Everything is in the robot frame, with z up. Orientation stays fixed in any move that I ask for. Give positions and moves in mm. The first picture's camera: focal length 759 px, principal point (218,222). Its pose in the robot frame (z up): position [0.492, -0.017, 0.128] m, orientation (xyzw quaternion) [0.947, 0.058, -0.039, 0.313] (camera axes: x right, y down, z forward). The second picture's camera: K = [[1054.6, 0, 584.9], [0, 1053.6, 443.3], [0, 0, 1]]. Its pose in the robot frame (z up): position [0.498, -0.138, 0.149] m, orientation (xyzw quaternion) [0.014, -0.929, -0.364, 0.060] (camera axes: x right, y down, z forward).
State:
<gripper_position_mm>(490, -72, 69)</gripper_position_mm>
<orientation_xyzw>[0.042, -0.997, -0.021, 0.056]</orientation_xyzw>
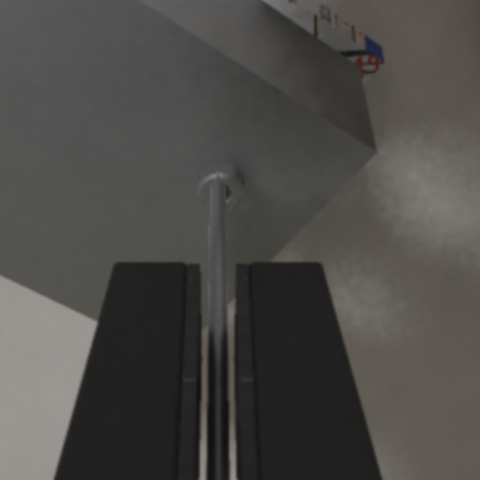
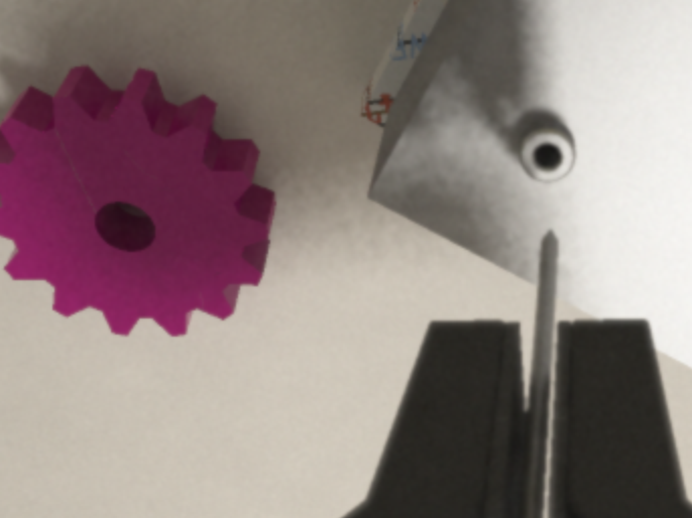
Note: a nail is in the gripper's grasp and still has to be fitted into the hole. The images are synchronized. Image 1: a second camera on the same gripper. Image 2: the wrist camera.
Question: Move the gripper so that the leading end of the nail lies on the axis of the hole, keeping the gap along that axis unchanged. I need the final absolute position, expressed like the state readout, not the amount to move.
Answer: (491, -79, 69)
